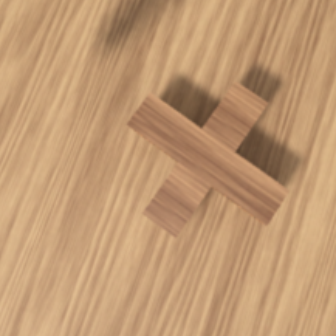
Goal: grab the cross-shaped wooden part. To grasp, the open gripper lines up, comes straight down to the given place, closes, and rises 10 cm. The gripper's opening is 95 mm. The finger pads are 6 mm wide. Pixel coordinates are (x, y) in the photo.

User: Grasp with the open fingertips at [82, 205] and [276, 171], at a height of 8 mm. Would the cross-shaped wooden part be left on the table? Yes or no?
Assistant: No
